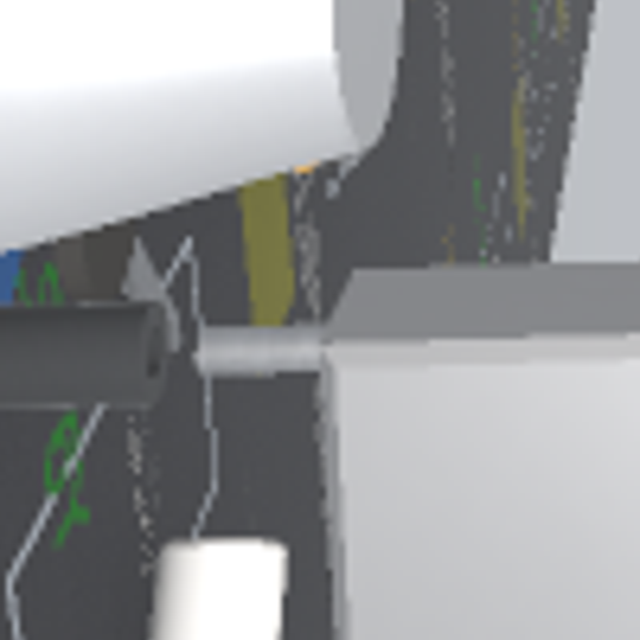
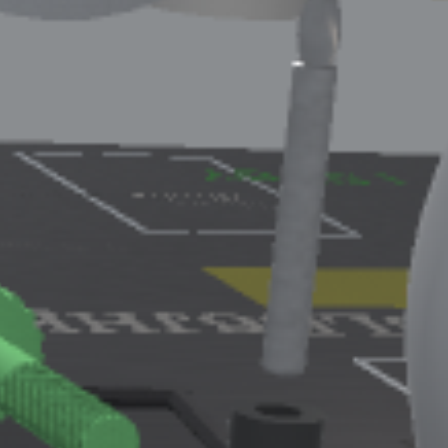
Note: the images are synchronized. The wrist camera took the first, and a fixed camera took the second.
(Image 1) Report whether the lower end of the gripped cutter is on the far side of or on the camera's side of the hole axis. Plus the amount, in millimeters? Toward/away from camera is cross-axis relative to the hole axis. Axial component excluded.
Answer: 0 mm
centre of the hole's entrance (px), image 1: (154, 352)
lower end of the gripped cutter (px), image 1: (198, 351)
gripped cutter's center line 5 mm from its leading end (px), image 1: (253, 349)
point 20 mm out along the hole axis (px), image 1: (375, 345)
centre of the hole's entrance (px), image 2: (278, 410)
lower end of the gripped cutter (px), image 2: (282, 371)
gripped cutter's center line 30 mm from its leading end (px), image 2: (315, 66)
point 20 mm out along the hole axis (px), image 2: (300, 209)
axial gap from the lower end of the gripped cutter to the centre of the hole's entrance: 4 mm
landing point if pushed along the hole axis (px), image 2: (278, 410)
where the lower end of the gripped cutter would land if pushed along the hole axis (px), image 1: (154, 352)
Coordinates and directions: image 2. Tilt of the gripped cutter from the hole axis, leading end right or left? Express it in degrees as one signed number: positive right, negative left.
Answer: 0
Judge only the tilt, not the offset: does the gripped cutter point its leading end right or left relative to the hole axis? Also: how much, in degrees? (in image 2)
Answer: 0 deg
